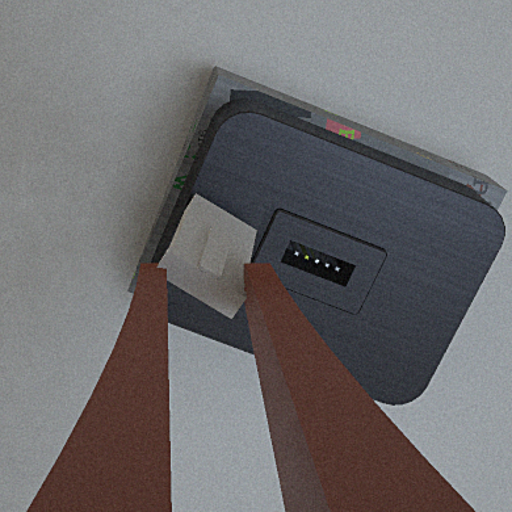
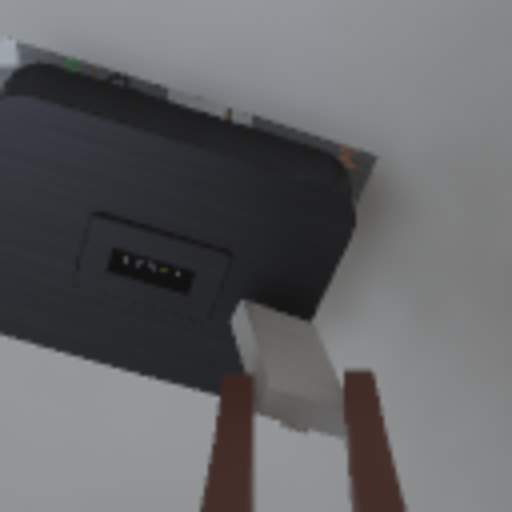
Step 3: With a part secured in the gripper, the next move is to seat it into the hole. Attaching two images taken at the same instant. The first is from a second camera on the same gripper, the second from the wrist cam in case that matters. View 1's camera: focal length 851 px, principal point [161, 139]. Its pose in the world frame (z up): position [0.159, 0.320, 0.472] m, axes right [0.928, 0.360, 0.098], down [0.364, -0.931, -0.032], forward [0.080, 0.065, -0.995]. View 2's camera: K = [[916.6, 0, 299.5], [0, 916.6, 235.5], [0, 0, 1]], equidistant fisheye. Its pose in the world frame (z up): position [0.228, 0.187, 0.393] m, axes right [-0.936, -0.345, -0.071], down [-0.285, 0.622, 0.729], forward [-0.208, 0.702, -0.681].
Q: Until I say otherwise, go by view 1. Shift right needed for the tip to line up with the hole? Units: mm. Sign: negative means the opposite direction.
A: 17.4

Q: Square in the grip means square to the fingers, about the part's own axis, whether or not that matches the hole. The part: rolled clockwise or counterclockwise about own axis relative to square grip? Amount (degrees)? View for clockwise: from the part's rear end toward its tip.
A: clockwise, 29 deg

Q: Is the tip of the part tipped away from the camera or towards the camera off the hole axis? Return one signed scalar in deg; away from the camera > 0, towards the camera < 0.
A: -2

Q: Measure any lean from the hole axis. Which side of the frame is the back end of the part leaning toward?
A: Left

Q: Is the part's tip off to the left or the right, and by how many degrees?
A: The right, 12°

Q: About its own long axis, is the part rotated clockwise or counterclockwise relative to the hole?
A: clockwise

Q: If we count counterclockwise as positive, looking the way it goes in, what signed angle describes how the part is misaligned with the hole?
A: -8°

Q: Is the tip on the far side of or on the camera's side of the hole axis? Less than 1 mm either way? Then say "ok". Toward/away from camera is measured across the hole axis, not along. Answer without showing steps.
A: camera's side

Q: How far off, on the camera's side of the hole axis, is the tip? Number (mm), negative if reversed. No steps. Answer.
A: 17.4
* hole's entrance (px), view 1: [318, 263]
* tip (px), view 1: [220, 220]
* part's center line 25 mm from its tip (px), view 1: [203, 273]
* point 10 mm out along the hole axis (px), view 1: [326, 281]
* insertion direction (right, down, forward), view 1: [0.01, -0.24, 0.97]
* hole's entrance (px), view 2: [151, 271]
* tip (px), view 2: [272, 321]
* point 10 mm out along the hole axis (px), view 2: [145, 303]
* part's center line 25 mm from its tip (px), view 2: [300, 397]
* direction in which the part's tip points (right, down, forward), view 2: [-0.21, -0.42, 0.88]
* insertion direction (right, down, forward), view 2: [-0.03, -0.52, 0.85]
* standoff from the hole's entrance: 1.9 mm
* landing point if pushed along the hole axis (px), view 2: [272, 315]
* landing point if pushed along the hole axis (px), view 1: [220, 217]
